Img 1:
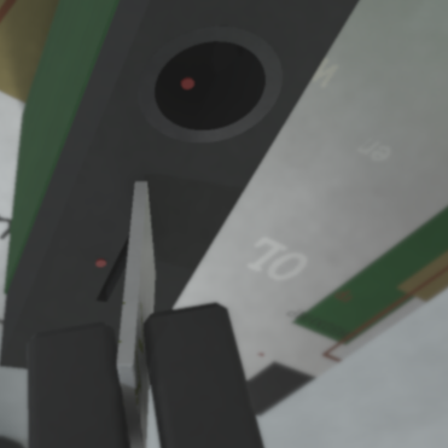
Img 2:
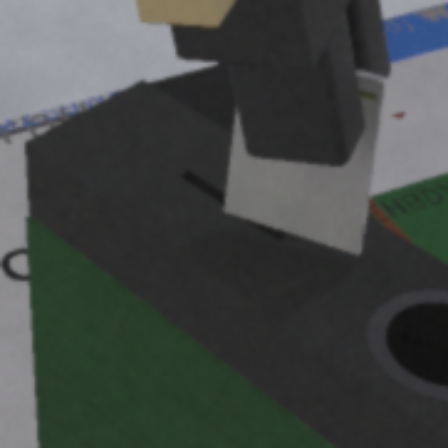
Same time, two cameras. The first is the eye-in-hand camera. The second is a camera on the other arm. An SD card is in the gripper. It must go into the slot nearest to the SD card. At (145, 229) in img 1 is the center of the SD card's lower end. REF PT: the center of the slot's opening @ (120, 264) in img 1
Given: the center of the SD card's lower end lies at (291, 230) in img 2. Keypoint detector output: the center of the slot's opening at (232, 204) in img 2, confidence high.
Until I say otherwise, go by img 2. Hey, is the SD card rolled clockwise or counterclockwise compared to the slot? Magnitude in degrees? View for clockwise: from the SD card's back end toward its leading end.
24° counterclockwise

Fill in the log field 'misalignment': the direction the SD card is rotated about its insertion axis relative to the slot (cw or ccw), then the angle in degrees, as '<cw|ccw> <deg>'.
ccw 24
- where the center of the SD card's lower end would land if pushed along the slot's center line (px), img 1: (144, 217)
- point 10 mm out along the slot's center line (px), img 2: (232, 157)

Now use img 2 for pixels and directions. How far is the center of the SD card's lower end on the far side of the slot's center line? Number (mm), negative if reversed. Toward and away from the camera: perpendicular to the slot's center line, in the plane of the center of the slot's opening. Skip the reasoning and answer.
-9.4

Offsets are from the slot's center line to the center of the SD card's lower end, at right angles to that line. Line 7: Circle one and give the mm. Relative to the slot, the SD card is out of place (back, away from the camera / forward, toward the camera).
Forward, toward the camera, 9.4 mm

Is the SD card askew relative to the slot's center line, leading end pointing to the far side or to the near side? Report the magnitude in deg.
8° to the near side

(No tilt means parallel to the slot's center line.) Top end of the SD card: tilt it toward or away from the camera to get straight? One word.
toward
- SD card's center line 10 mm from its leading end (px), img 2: (298, 178)
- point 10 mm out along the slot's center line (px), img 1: (124, 312)
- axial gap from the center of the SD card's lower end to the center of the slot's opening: 2.6 mm
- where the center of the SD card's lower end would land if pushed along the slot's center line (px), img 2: (291, 243)
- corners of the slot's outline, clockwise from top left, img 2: (179, 175), (188, 170), (288, 234), (278, 241)
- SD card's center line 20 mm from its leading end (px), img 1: (138, 333)
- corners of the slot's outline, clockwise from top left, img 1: (134, 223), (146, 225), (107, 302), (95, 300)

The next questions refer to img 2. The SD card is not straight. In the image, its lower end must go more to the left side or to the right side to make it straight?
right

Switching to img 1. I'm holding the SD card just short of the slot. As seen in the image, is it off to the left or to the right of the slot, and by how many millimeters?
To the right, 5.6 mm

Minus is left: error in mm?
5.6 mm
